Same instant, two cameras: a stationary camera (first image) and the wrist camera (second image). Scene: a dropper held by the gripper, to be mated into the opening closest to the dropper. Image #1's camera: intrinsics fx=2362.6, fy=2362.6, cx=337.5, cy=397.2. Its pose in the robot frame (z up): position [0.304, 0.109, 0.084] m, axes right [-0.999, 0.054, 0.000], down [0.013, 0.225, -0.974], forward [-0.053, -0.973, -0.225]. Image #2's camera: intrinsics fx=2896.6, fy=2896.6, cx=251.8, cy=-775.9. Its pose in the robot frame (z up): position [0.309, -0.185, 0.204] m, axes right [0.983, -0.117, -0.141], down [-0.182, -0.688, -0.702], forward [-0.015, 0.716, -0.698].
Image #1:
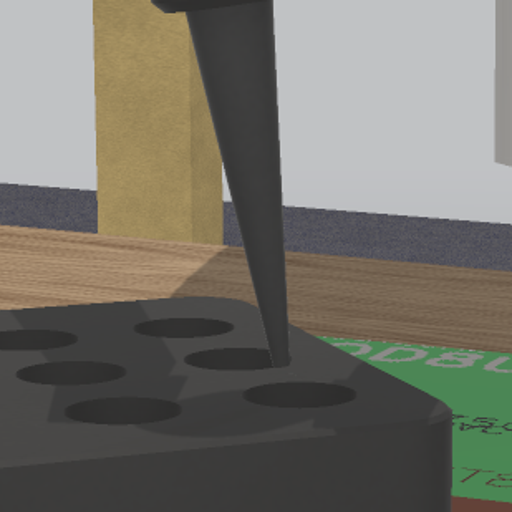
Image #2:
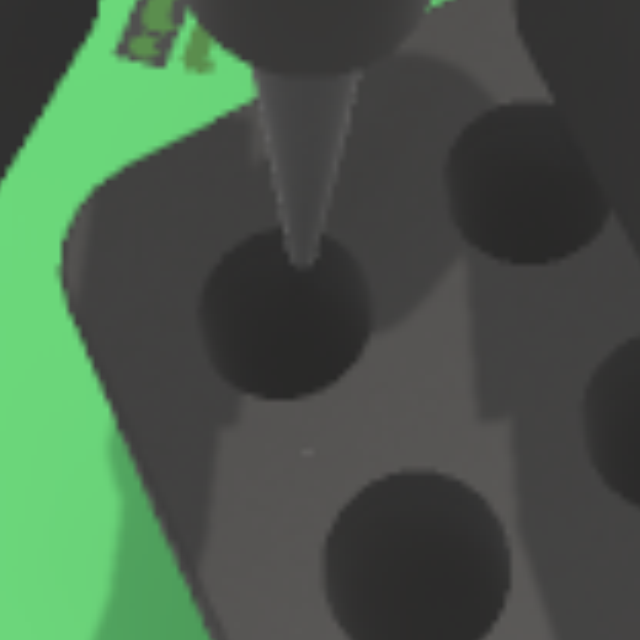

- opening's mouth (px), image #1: (299, 394)
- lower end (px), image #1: (281, 365)
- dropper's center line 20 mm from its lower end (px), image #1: (250, 149)
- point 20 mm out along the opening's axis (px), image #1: (298, 180)
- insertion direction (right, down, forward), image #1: [0.00, 0.97, 0.23]
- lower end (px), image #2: (302, 255)
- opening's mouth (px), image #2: (285, 312)
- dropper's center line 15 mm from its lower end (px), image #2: (304, 136)
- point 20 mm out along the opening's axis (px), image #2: (237, 155)
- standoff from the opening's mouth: 3.2 mm
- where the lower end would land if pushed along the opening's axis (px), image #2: (308, 278)
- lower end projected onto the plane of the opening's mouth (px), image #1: (281, 399)
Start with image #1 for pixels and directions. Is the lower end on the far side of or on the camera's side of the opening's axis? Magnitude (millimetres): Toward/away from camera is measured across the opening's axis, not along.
1.9 mm to the camera's side
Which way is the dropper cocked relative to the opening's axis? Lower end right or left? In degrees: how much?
8° right
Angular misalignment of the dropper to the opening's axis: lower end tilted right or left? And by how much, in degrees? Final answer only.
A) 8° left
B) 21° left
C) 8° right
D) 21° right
C
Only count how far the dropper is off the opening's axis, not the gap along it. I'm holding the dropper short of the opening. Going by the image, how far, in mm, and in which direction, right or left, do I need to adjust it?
1.6 mm, right
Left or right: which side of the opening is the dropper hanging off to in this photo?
left
